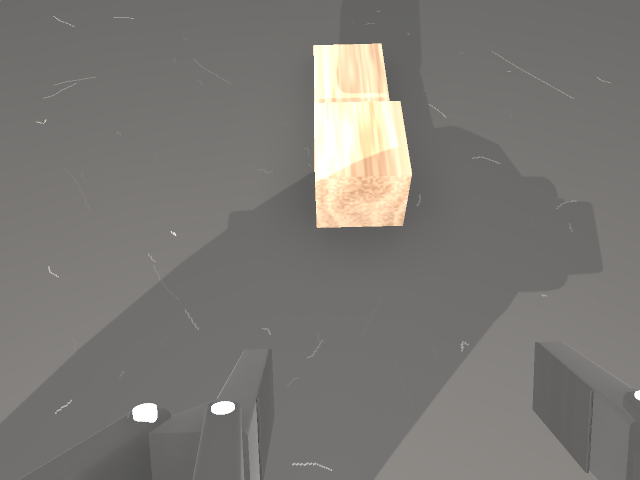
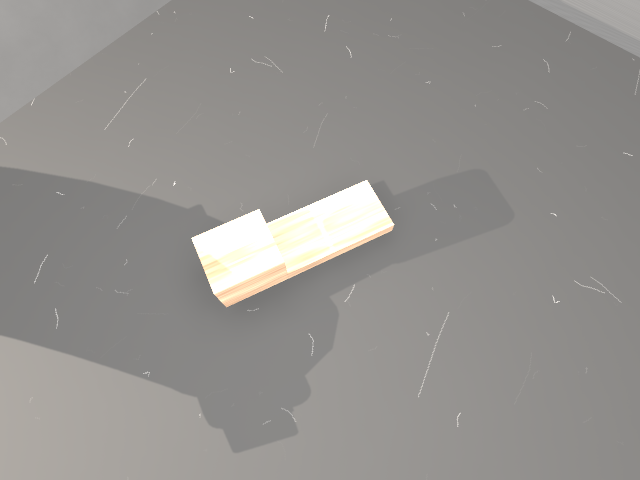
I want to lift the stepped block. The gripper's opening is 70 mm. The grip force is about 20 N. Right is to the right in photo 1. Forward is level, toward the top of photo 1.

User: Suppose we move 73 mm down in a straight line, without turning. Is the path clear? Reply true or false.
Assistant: true
